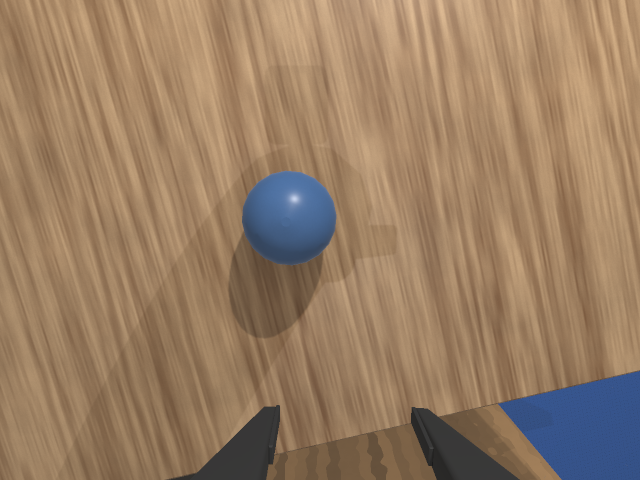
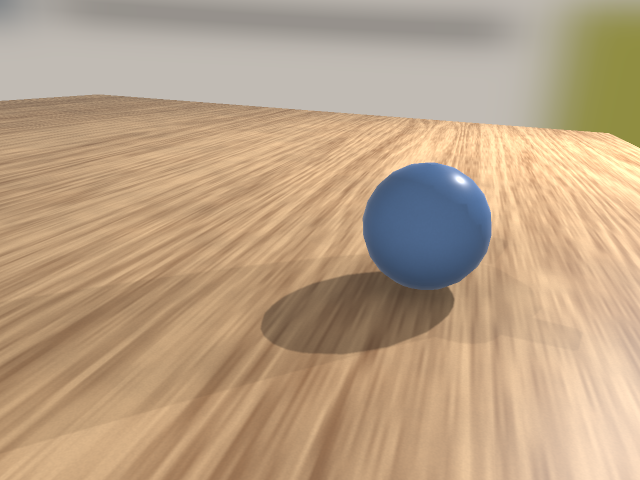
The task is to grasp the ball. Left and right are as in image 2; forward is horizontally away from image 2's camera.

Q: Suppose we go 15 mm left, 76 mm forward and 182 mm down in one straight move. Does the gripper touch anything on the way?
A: Yes.
